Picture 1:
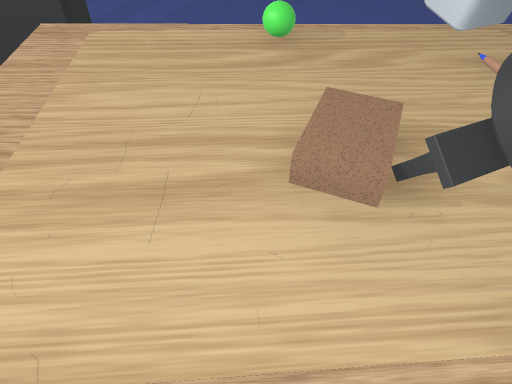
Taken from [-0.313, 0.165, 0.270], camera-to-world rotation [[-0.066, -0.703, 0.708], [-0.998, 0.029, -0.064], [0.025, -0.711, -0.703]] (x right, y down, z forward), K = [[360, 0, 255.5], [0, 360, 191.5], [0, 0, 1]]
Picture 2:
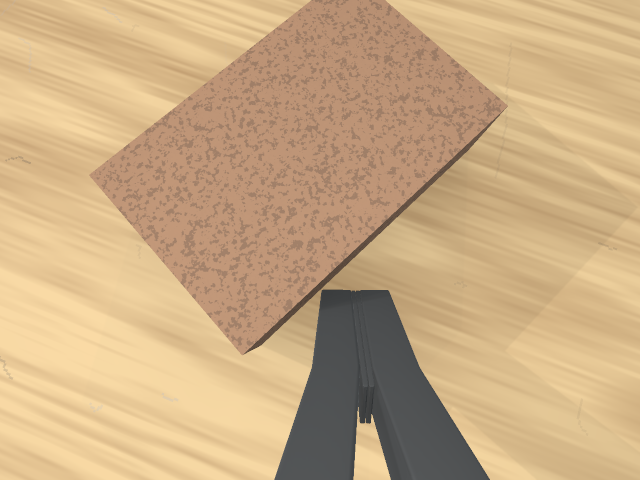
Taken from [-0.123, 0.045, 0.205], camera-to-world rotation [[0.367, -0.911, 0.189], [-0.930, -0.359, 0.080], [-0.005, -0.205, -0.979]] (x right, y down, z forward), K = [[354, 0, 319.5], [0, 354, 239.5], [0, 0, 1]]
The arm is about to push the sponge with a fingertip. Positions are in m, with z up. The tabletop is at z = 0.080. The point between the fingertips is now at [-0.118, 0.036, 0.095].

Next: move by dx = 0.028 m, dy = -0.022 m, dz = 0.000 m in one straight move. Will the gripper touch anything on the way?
No.

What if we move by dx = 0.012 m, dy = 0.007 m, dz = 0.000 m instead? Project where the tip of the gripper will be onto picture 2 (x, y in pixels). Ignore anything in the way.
[346, 262]

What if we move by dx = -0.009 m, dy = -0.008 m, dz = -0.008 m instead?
[365, 341]

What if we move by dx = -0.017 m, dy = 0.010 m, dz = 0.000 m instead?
[302, 346]
